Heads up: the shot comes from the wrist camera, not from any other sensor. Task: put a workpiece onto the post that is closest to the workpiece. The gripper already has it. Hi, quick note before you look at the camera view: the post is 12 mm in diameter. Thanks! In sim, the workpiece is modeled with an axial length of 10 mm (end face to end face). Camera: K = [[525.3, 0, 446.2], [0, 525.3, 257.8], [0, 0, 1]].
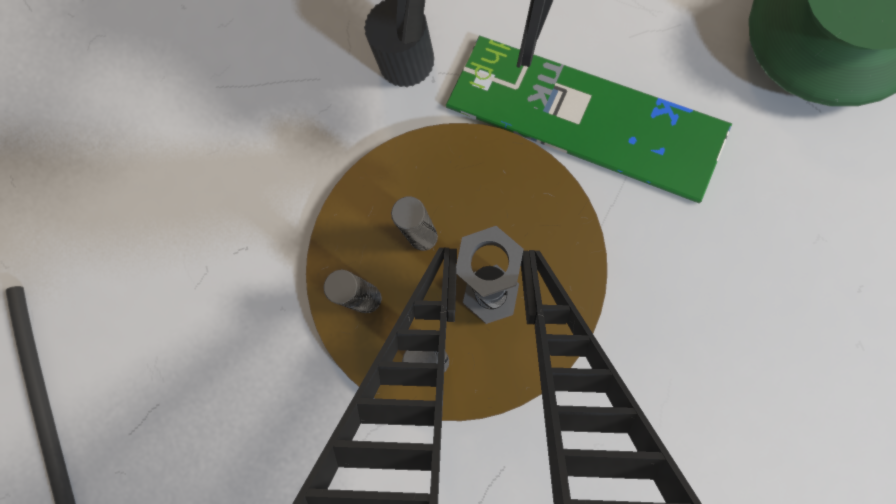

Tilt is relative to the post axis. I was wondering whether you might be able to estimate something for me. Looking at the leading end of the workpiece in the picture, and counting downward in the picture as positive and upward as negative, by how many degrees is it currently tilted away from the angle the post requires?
-5°

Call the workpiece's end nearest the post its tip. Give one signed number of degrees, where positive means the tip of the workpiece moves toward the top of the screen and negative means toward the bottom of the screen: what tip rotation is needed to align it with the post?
-5

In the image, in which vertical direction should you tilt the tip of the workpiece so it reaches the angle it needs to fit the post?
Down

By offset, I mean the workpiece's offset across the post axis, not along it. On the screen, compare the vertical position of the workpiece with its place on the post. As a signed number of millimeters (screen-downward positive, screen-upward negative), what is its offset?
-6.1 mm

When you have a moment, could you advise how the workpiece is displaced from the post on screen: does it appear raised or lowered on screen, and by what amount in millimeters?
Raised, 6.1 mm
